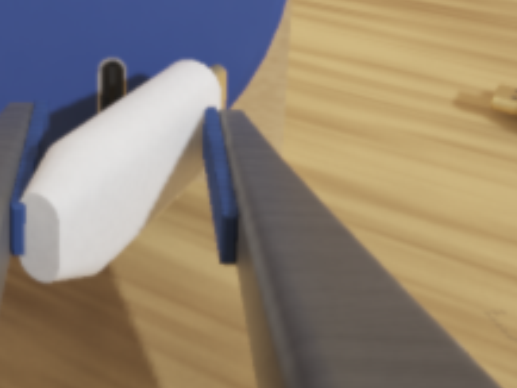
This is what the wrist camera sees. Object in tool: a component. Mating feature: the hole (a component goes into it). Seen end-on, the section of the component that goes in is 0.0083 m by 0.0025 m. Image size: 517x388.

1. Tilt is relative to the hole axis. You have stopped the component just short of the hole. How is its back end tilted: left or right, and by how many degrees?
Left, 30°
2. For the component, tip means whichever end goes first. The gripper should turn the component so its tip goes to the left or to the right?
So the tip goes to the left.
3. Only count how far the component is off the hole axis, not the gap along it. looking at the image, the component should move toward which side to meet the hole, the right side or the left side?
the left side
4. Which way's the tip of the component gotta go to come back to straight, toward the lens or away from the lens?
Toward
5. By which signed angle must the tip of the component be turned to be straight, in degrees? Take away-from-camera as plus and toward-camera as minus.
-5°
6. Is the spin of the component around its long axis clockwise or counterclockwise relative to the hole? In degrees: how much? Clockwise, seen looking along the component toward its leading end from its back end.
0°
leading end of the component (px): [217, 94]
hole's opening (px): [112, 91]
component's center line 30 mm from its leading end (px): [92, 194]
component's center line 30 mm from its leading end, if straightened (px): [247, 229]
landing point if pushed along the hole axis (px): [216, 88]
